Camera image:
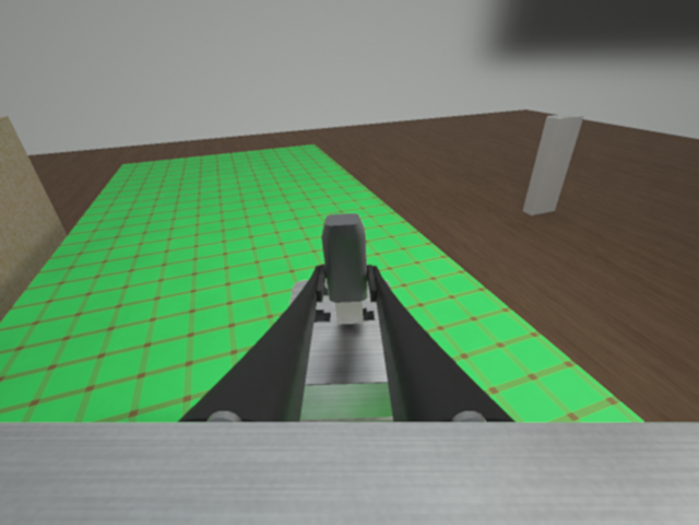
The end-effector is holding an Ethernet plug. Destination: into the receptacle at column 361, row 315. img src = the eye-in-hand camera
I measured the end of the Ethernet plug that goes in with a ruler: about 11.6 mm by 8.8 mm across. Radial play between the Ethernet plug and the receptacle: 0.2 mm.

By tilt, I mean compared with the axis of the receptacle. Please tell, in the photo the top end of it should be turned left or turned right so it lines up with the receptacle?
right

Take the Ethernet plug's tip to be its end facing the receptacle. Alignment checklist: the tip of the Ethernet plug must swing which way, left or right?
left

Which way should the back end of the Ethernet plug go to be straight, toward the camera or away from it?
Away from the camera, by 4°.

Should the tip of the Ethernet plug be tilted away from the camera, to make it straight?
No

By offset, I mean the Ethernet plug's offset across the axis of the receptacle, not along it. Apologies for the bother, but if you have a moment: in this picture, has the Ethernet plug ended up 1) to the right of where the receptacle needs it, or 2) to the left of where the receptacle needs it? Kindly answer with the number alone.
2

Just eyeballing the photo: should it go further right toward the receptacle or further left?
It should go further right.

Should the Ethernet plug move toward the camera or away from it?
away
